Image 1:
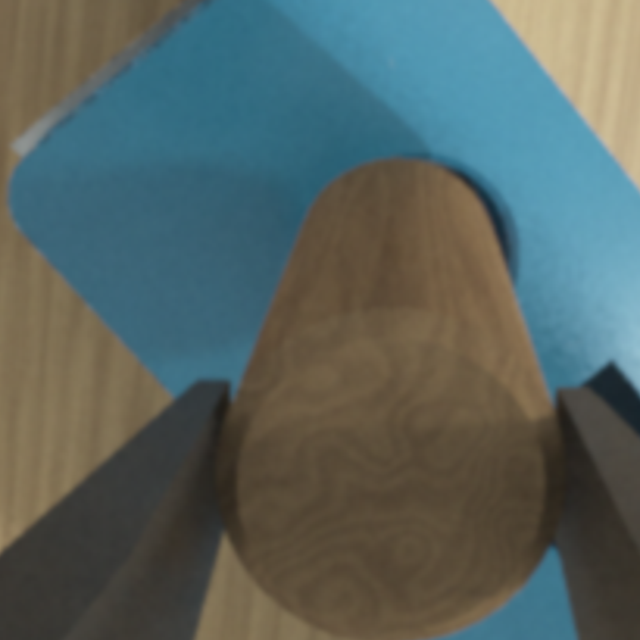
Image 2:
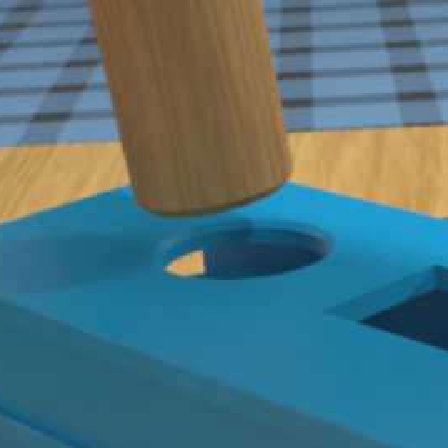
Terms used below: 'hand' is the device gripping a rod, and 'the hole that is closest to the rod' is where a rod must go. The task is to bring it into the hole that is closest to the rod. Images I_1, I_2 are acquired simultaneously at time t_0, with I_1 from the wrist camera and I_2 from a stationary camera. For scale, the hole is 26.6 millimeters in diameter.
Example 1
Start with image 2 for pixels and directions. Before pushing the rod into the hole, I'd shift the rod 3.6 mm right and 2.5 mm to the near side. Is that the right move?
No. Tilt the rod's back end 7° right, pivoting on its leading end. Then make that move, and slide it straight in.
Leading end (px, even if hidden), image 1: (396, 253)
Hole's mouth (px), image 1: (415, 257)
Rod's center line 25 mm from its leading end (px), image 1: (395, 298)
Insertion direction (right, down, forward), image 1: [-0.14, -0.17, 0.98]
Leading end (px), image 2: (216, 193)
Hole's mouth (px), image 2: (243, 247)
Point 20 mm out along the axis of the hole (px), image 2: (234, 123)
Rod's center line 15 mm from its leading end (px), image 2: (196, 100)
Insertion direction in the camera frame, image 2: [0.06, 0.91, 0.41]
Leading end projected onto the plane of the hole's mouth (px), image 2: (220, 244)
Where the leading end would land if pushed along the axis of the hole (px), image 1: (389, 239)
